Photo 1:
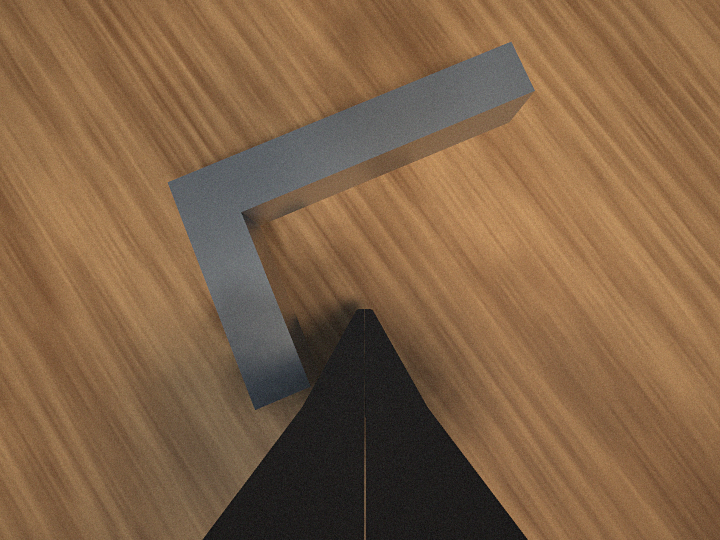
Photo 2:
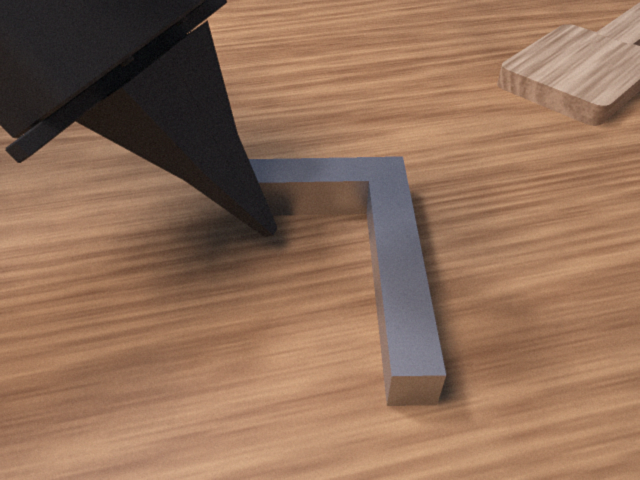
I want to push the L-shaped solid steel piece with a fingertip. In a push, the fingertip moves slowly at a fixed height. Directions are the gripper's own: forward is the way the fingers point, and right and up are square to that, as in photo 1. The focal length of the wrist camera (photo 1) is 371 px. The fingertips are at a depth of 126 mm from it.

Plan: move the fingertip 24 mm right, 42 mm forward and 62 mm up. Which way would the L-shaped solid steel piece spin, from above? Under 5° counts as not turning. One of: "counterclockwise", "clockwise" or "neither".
counterclockwise

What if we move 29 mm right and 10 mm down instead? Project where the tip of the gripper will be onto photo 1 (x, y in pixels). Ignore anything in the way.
[446, 336]

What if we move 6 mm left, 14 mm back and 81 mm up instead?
[333, 27]

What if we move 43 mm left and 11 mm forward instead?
[247, 296]

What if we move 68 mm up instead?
[364, 95]

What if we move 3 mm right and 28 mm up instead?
[373, 240]

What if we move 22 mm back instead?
[364, 360]
